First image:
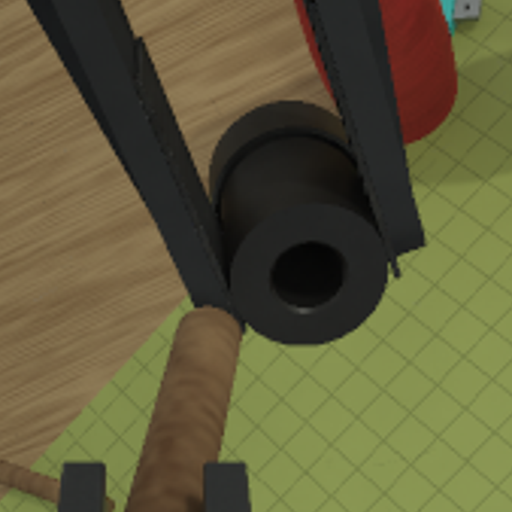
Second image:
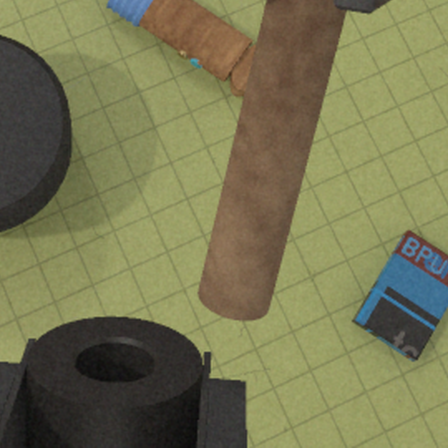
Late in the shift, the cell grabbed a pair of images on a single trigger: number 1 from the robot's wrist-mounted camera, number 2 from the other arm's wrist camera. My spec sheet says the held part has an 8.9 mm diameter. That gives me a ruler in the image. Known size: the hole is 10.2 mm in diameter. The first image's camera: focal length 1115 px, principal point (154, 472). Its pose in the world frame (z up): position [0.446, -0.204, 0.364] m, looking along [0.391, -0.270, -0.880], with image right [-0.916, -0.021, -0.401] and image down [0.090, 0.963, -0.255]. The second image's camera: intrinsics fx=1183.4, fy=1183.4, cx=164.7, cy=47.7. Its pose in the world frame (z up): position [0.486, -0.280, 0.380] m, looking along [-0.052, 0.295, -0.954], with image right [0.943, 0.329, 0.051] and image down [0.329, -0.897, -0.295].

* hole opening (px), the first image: (308, 278)
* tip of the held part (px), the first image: (208, 336)
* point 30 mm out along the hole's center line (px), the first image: (337, 397)
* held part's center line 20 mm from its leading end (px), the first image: (188, 420)
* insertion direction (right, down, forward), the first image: [0.00, -0.61, 0.79]
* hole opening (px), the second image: (115, 358)
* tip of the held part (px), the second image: (233, 299)
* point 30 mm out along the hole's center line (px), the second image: (123, 136)
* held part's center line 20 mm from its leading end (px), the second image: (269, 152)
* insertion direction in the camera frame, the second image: [-0.05, 0.96, 0.27]
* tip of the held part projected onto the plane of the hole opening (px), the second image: (228, 380)
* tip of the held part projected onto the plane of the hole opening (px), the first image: (205, 296)

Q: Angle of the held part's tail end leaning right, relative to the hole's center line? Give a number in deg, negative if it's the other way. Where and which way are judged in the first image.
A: -9

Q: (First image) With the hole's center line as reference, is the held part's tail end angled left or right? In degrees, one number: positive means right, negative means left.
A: -9

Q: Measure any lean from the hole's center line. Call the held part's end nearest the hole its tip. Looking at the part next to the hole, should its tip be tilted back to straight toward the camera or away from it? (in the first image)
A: Its tip should be tilted back toward the camera.

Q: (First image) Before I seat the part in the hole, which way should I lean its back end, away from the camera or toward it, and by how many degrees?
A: Away from the camera, by 2 degrees.

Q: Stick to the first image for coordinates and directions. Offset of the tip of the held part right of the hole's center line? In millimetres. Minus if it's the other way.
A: -15

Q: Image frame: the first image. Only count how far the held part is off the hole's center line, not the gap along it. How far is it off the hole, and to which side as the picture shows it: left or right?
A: 15 mm to the left
